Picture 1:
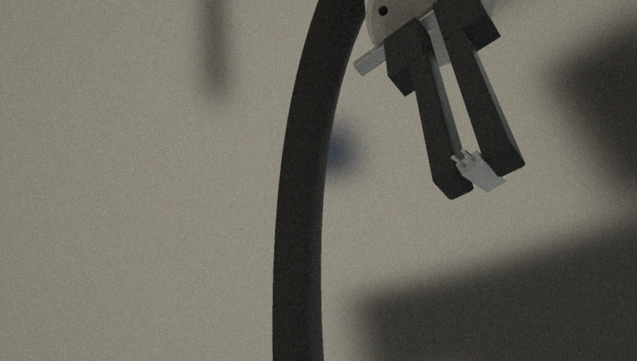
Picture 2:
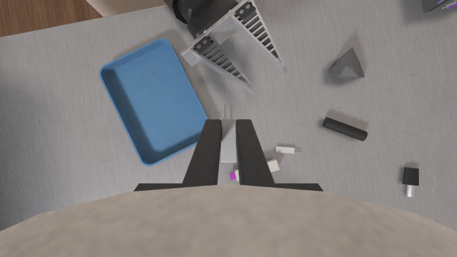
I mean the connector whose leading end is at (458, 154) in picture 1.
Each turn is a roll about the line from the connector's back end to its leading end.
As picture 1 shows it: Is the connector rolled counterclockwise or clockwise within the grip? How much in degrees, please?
7° counterclockwise
